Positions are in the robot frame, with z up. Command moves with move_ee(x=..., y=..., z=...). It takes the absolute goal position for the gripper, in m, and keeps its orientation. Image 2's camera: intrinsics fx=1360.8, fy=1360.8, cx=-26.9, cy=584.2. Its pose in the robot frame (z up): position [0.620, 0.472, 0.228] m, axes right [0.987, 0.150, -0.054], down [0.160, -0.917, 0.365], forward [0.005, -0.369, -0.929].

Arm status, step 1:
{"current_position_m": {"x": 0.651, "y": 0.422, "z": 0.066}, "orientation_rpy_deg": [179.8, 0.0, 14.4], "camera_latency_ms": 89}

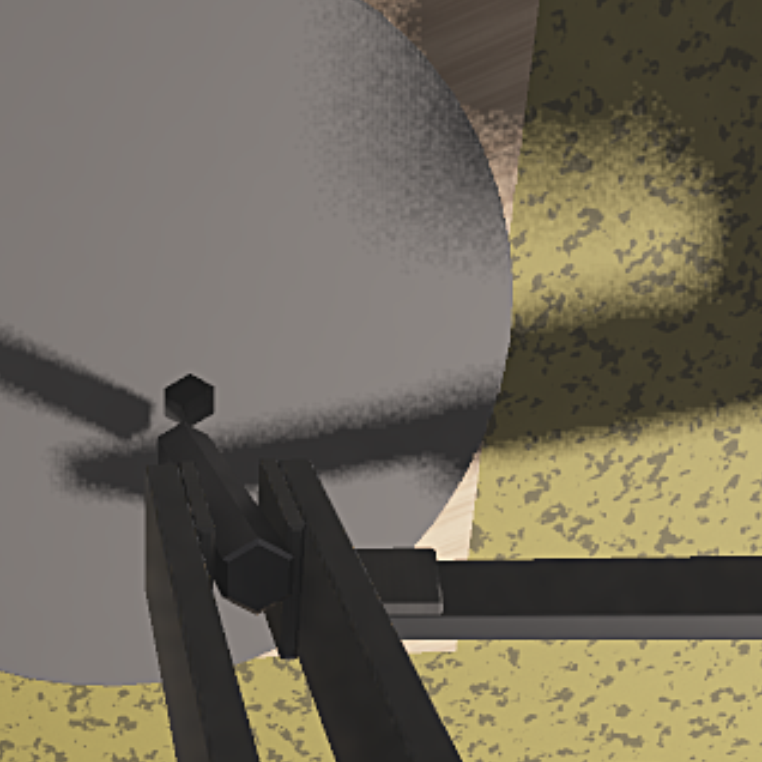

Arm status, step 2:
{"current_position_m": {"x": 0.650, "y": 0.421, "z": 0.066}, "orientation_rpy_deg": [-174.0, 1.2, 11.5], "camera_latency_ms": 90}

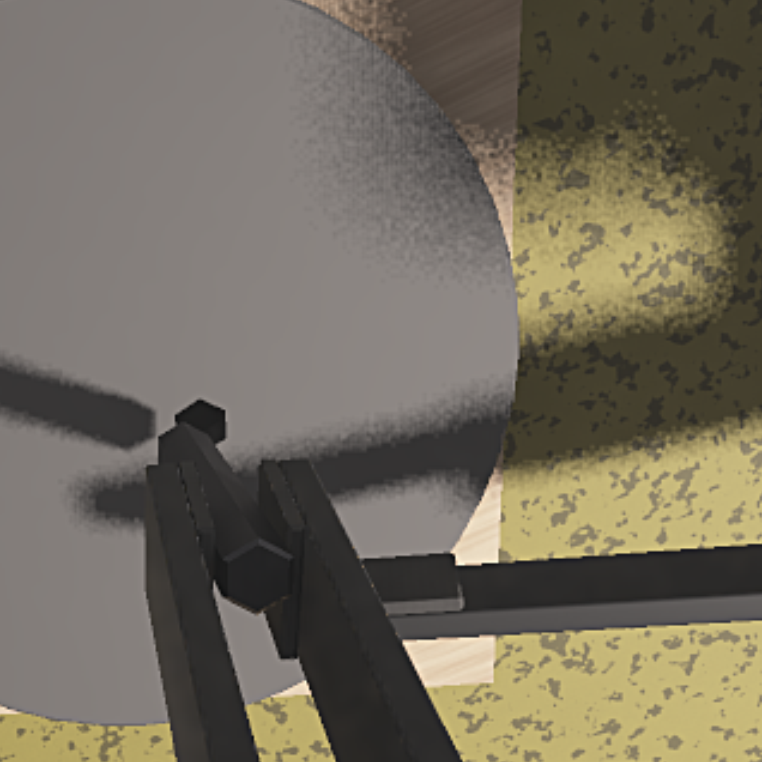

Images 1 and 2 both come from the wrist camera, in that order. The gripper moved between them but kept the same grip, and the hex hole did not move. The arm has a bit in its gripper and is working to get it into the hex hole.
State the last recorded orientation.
[-174.0, 1.2, 11.5]

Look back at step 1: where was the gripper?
{"x": 0.651, "y": 0.422, "z": 0.066}
